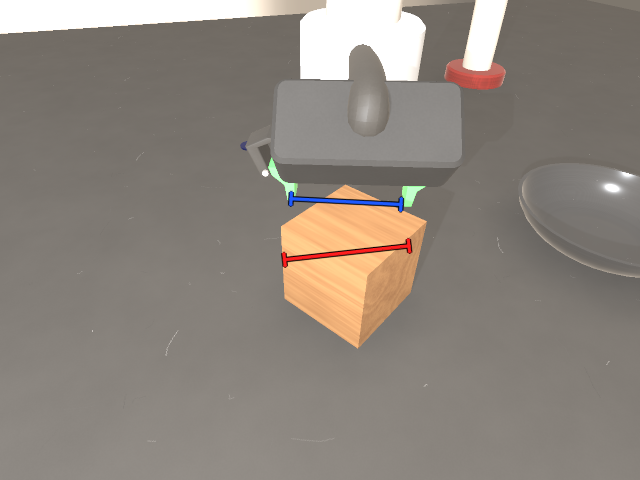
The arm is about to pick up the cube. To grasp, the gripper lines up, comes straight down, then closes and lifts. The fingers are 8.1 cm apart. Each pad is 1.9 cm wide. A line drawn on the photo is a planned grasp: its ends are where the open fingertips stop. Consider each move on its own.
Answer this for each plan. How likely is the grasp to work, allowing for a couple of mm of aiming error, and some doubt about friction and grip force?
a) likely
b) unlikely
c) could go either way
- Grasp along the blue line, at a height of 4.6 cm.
b
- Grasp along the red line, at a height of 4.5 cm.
b
